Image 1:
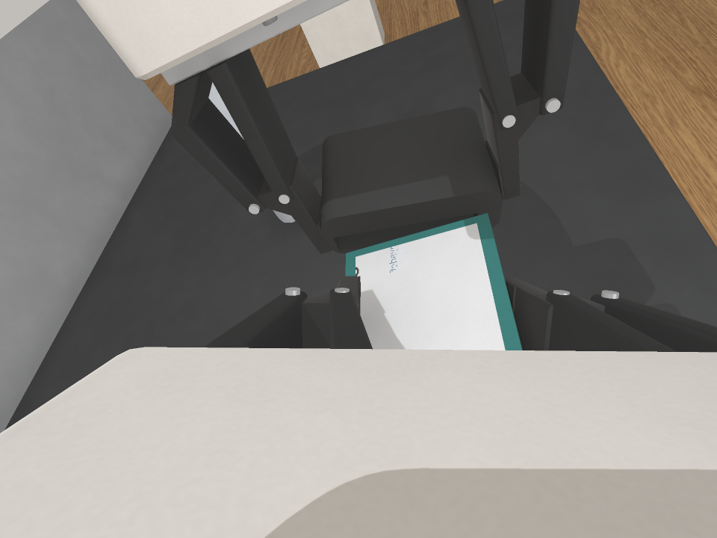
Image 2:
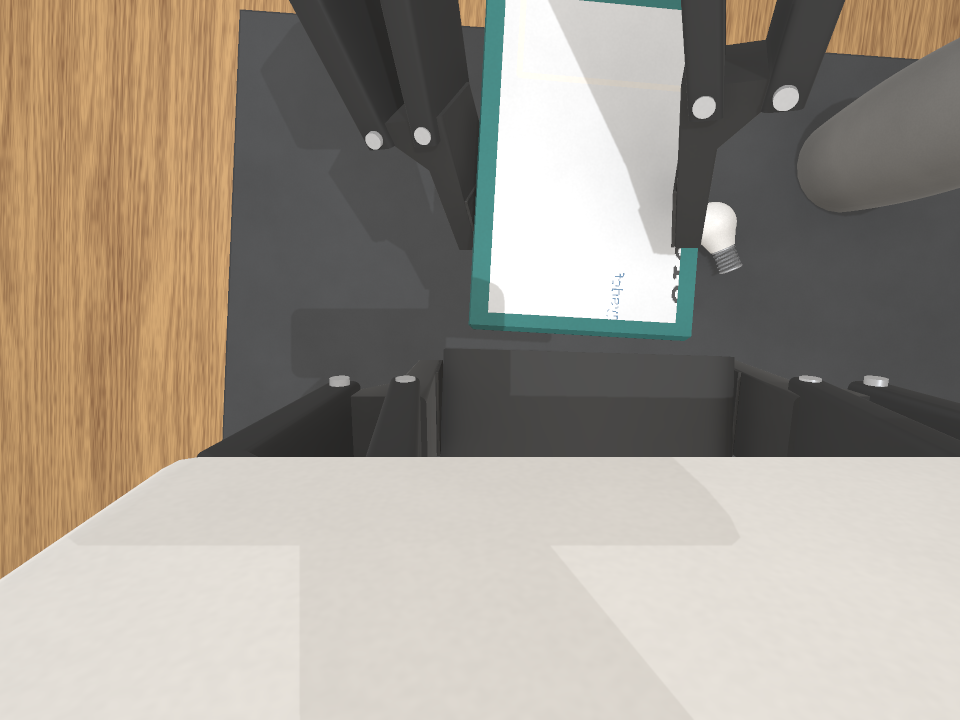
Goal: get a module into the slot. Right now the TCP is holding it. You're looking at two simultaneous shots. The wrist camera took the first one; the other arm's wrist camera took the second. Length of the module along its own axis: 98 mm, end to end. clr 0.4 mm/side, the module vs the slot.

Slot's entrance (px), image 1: (404, 232)
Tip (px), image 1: (415, 238)
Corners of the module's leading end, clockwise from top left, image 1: (349, 251), (484, 213), (487, 224), (356, 260)
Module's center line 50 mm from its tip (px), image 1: (425, 341)
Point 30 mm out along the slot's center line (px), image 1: (412, 289)
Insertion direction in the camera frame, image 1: [-0.04, -0.85, 0.53]
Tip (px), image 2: (577, 335)
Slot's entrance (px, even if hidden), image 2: (591, 354)
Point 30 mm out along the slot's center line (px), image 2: (594, 255)
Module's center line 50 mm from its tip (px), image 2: (588, 164)
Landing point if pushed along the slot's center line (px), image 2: (576, 354)
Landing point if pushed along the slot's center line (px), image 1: (414, 228)
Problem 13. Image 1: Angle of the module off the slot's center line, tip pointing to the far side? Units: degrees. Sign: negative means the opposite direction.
4
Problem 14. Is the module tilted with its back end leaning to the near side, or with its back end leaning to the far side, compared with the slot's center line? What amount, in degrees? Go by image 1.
Near side, 4°
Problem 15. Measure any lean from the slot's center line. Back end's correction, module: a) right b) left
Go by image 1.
a
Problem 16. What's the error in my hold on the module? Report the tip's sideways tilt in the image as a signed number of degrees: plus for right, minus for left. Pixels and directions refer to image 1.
2°
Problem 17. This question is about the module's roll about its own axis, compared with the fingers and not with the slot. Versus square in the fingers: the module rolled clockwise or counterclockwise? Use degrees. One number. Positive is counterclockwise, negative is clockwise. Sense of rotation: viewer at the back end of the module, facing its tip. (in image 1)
26
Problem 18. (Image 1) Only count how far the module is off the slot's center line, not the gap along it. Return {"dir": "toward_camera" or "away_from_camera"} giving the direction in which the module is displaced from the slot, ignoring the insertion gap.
{"dir": "toward_camera"}
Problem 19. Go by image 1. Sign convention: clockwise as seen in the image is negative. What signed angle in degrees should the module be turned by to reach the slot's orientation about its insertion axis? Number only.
-12
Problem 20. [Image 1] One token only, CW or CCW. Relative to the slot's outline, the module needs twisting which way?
CW
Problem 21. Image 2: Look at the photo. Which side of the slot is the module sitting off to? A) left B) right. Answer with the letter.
A
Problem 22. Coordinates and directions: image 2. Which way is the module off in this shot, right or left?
It's off to the left.
